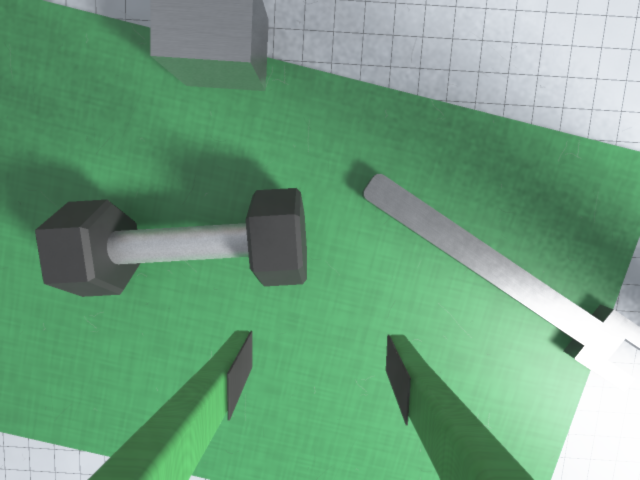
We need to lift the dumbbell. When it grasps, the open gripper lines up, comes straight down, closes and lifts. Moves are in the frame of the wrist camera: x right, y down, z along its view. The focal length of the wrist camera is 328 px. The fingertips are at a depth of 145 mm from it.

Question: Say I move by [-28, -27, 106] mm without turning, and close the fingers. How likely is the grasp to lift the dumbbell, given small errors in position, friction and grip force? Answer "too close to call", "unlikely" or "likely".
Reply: too close to call
